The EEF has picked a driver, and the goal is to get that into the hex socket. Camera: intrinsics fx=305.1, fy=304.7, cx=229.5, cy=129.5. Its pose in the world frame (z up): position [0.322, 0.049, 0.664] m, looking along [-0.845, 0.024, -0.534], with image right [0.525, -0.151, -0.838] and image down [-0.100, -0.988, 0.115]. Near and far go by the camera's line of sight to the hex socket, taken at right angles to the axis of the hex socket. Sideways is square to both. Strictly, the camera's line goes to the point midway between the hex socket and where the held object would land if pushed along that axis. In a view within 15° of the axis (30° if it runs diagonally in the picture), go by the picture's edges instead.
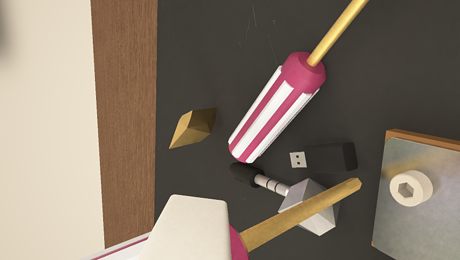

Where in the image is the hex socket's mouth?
(404, 190)
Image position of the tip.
(355, 183)
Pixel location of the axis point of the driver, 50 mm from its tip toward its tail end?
(274, 226)
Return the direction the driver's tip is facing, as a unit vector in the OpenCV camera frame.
[0.74, -0.13, 0.66]
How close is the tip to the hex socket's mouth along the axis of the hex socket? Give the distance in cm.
0.19 cm
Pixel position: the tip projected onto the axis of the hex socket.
(401, 191)
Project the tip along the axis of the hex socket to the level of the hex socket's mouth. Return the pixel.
(358, 182)
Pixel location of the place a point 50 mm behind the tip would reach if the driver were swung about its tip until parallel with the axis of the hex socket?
(255, 217)
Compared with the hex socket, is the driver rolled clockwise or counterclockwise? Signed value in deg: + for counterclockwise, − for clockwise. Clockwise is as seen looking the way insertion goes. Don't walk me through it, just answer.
-12
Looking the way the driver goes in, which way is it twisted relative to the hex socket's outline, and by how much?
Clockwise, 12°
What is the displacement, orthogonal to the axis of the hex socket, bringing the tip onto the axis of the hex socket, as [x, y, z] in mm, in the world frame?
[17.8, -2.1, 0.0]
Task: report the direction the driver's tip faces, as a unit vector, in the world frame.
[-0.16, 0.03, -0.99]
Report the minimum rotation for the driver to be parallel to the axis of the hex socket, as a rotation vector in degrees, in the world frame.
[-2, -9, 0]
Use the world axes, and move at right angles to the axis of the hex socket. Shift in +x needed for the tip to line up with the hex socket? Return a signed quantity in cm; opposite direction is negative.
1.78
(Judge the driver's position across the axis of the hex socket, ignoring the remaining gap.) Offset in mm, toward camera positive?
-15.9 mm
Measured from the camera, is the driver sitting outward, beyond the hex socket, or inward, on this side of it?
Outward
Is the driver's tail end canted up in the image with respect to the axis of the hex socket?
No
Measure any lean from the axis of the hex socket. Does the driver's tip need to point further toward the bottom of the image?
Yes
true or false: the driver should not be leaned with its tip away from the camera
true
